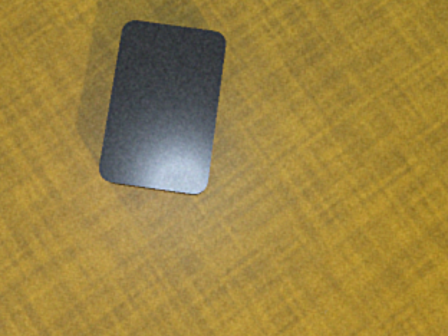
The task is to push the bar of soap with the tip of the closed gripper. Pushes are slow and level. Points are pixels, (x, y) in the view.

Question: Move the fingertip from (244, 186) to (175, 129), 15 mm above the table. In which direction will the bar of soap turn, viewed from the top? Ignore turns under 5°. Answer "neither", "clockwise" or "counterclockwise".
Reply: clockwise
